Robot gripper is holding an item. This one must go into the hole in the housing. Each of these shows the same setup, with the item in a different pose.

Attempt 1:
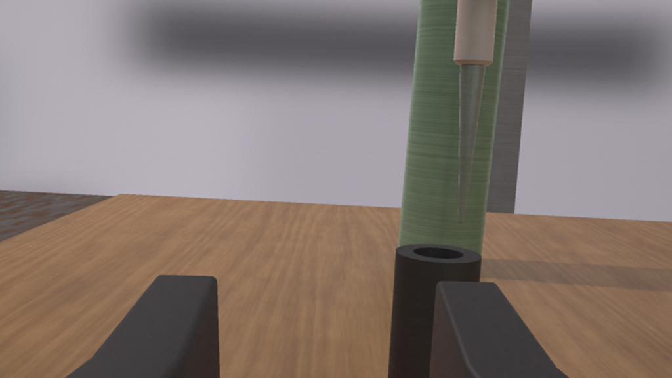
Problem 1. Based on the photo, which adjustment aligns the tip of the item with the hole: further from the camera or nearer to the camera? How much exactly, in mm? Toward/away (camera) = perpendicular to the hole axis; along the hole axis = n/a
4 mm nearer
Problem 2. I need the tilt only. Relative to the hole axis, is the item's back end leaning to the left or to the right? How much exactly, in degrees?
0°

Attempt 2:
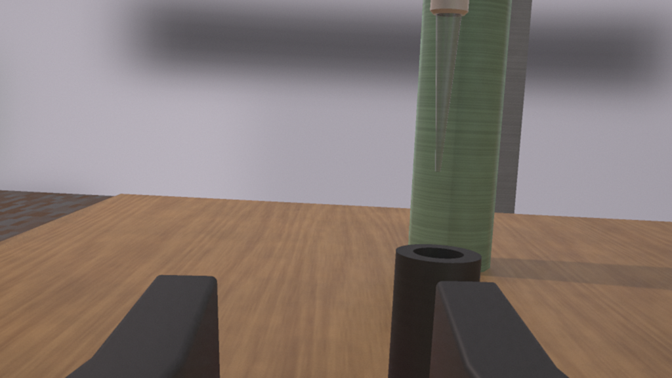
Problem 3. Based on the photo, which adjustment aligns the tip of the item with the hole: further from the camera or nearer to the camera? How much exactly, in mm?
8 mm nearer
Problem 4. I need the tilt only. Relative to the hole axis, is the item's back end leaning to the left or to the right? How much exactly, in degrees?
0°

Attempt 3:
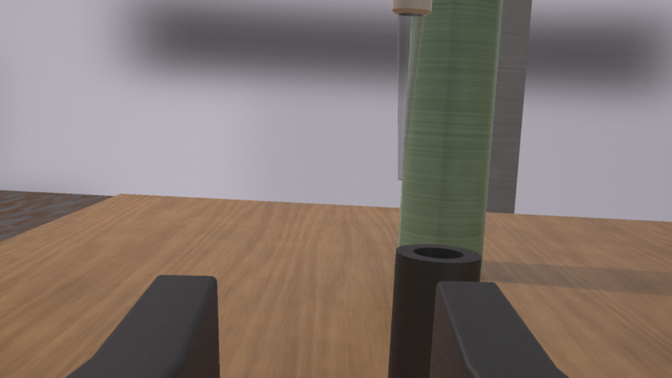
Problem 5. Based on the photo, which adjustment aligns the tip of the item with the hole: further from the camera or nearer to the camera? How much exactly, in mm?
4 mm further
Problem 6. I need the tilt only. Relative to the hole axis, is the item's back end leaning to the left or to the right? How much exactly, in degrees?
0°

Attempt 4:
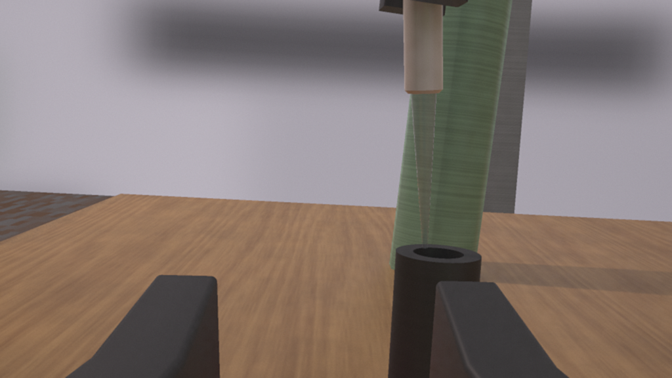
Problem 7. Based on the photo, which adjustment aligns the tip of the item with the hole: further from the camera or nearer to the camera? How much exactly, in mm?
5 mm nearer
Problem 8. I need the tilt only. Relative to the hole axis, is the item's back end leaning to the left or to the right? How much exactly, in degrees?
4° left

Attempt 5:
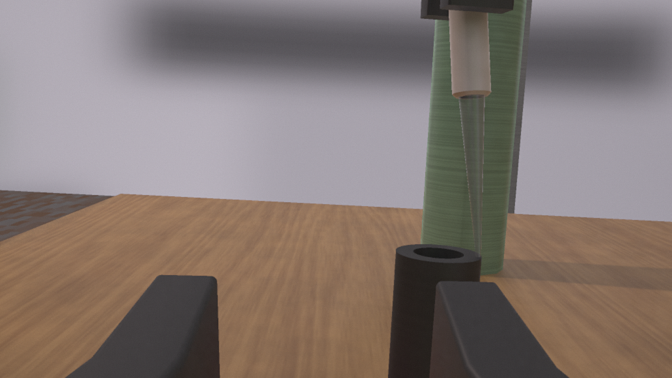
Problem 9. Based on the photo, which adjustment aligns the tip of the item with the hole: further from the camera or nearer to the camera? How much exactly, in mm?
2 mm further
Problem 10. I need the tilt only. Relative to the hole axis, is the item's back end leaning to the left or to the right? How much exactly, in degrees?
6° left

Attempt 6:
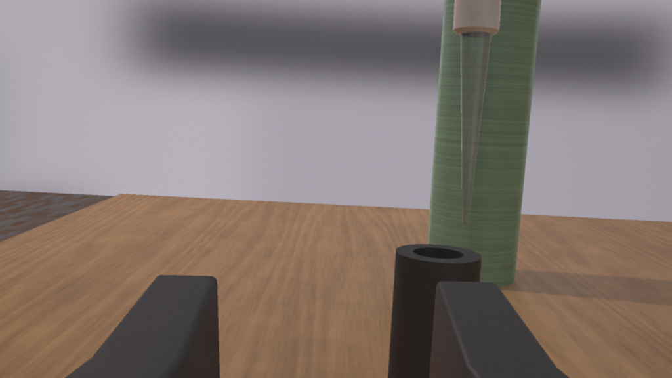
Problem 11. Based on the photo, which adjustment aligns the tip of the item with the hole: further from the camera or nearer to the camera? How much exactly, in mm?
28 mm further
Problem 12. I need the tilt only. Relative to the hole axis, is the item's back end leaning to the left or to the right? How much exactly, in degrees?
1° left
